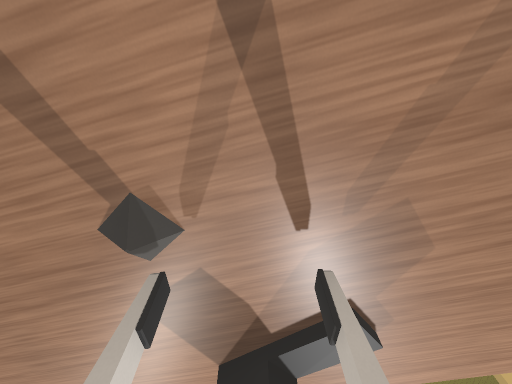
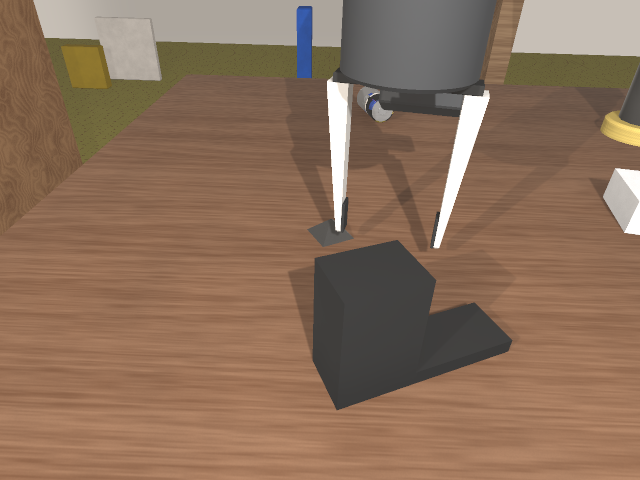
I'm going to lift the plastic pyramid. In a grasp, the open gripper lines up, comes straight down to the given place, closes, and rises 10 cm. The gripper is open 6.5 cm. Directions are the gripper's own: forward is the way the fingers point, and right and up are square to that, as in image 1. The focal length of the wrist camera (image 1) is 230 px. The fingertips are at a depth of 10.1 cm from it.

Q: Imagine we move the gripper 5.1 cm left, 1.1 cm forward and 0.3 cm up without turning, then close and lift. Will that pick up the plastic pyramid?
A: No
